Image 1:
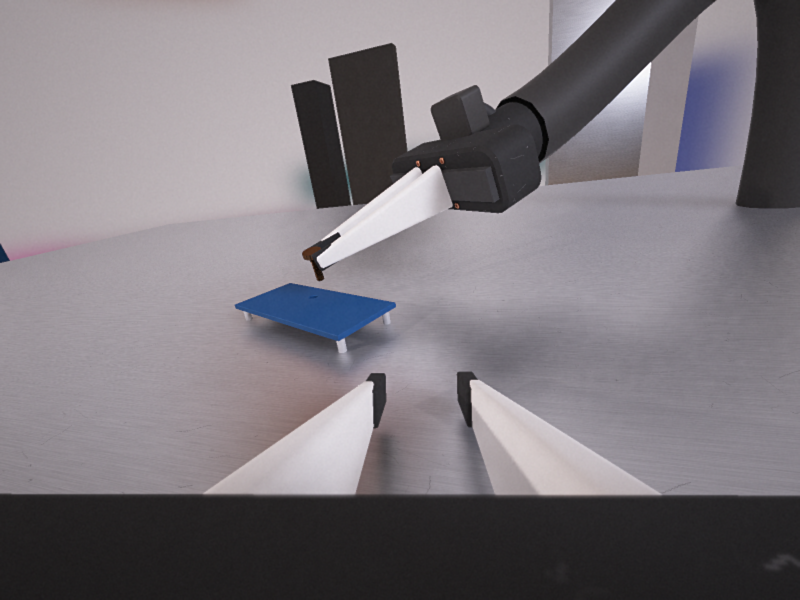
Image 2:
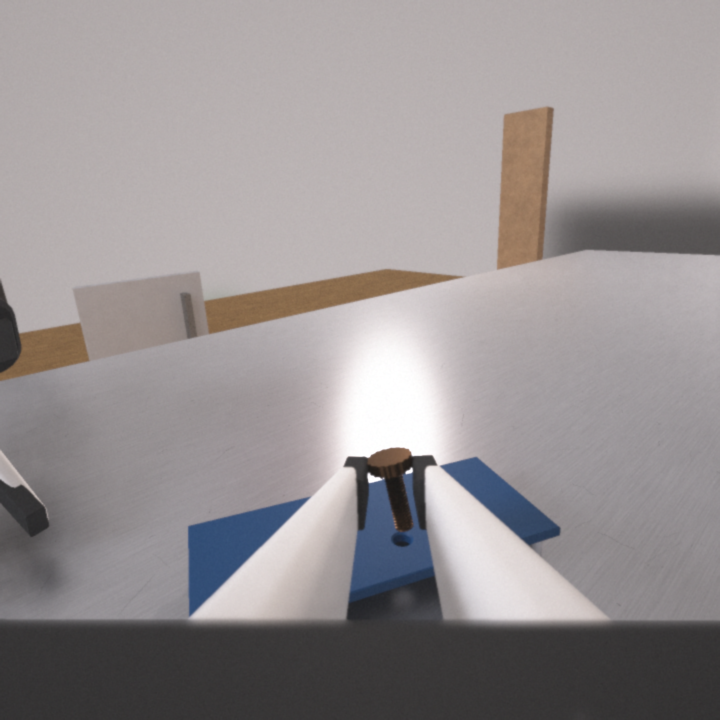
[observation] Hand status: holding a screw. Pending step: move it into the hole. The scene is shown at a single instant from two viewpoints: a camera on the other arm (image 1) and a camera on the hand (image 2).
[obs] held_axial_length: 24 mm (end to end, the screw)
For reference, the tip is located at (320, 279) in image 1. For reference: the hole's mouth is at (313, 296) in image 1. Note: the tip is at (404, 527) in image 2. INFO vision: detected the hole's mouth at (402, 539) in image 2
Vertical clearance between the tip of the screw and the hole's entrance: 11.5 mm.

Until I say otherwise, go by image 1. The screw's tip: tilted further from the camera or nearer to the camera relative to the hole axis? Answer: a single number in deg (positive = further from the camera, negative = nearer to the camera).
12

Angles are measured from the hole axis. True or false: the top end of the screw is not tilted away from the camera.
True

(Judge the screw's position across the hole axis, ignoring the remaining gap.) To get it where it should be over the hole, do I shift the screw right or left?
left

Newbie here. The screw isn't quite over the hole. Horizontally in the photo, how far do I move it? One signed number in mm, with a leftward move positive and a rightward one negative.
+8.2 mm

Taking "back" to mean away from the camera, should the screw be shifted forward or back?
forward

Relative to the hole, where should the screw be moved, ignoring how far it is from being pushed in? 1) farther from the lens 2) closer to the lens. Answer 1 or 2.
2

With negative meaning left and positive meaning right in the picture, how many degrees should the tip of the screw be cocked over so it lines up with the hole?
-5°

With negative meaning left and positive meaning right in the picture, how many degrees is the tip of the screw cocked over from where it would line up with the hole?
5°

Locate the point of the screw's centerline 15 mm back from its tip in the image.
(315, 262)

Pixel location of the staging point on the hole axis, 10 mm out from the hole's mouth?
(310, 284)

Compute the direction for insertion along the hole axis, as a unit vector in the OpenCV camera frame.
[0.13, 0.92, 0.37]

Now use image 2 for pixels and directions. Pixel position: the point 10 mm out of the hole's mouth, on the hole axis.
(401, 514)

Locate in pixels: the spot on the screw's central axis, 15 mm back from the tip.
(394, 483)

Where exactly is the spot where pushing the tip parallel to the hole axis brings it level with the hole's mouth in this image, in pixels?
(405, 556)

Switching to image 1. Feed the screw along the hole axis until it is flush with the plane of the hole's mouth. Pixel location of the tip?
(323, 293)

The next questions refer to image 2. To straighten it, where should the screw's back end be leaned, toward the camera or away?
It should be leaned toward the camera.

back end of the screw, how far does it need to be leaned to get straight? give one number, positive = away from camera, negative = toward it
-7°

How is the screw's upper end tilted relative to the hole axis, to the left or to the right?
left
